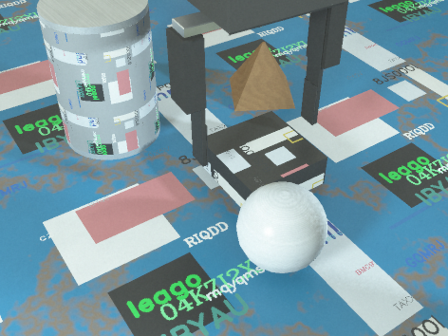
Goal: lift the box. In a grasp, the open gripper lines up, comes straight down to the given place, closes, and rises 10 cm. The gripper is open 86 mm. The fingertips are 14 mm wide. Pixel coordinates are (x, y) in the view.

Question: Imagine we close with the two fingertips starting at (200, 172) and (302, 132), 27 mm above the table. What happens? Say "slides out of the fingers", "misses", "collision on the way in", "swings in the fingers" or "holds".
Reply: misses
